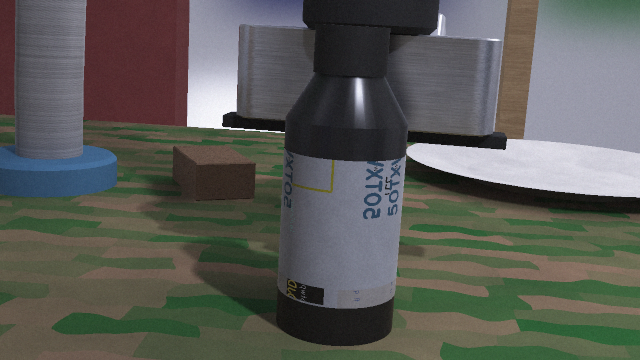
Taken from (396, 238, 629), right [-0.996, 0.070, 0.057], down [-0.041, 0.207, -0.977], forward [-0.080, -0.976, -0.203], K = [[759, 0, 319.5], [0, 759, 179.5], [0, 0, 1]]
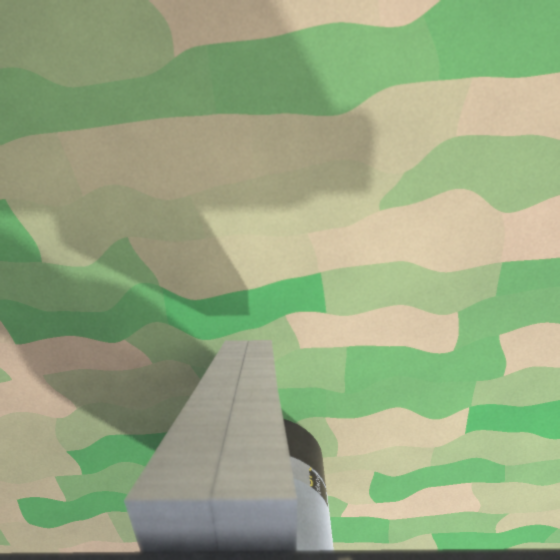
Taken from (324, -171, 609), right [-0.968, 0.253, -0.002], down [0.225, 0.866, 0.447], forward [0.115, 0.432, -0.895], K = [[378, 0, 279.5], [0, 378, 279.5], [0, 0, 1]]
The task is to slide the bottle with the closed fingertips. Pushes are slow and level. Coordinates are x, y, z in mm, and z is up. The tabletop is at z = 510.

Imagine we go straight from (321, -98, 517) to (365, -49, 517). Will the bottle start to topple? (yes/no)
no
